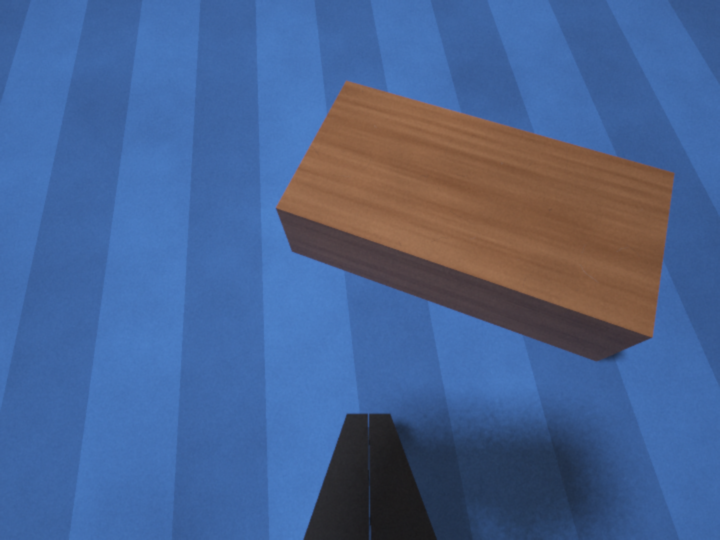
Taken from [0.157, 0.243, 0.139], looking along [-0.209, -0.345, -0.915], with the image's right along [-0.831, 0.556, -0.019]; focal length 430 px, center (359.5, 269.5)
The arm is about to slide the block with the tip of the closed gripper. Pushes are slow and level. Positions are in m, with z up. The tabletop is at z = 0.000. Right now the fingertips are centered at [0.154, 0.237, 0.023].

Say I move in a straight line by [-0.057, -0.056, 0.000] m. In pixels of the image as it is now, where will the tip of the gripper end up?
[417, 175]

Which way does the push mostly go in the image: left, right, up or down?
up

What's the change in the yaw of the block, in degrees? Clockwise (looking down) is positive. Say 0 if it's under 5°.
30
